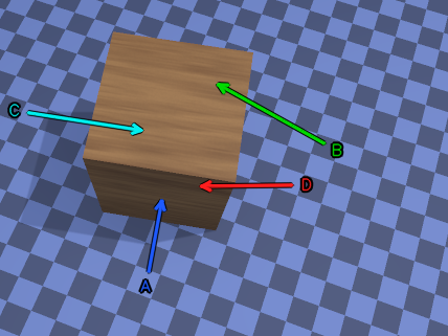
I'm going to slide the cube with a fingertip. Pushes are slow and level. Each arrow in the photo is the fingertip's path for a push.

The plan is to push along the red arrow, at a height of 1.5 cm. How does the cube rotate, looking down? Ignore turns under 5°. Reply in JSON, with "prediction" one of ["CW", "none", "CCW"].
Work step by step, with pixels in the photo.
The push goes from [291, 185] to [201, 186].
In the photo, it goes mostly left.
The center of mass is at [169, 141]. Projected to the push's height, it's at [168, 156].
The push's line passes below the center of mass.
Pushing left, below the center of mass, turns it clockwise.
Answer: {"prediction": "CW"}
